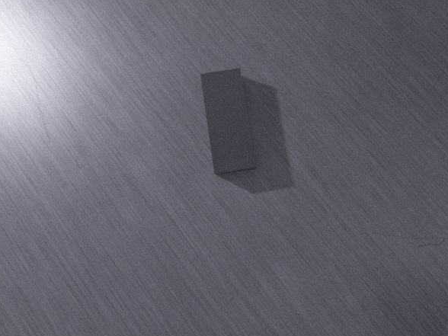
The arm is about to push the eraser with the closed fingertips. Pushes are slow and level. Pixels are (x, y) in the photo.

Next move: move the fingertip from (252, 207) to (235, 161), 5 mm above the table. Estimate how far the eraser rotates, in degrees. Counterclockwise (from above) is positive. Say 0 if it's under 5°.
0
